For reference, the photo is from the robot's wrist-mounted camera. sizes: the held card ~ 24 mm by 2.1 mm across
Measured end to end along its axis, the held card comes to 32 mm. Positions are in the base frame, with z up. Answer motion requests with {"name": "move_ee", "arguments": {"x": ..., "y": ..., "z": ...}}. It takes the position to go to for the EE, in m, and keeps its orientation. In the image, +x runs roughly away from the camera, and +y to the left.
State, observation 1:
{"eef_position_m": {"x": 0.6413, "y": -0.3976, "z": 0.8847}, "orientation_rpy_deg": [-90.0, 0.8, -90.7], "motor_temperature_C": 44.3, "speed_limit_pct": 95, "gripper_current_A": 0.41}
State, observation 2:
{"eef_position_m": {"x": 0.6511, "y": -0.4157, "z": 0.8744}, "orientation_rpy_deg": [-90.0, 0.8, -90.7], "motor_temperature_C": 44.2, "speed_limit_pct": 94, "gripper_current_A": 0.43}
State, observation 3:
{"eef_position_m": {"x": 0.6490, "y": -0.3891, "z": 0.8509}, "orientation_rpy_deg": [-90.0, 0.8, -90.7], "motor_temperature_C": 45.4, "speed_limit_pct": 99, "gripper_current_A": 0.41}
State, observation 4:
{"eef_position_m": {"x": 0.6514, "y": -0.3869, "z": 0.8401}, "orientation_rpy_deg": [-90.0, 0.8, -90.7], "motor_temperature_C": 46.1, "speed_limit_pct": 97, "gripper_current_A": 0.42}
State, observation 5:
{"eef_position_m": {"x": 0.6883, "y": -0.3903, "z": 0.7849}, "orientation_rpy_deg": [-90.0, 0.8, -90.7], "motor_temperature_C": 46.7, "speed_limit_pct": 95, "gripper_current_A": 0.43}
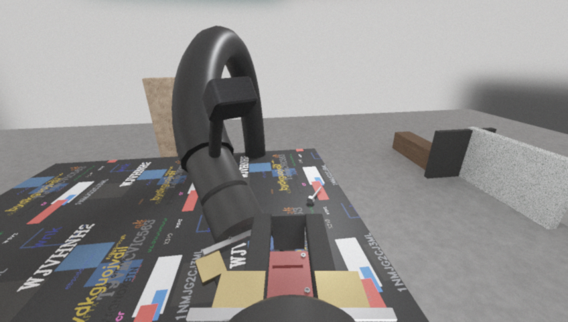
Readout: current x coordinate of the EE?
0.6883
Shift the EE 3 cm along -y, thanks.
{"name": "move_ee", "arguments": {"x": 0.6883, "y": -0.4203, "z": 0.7849}}
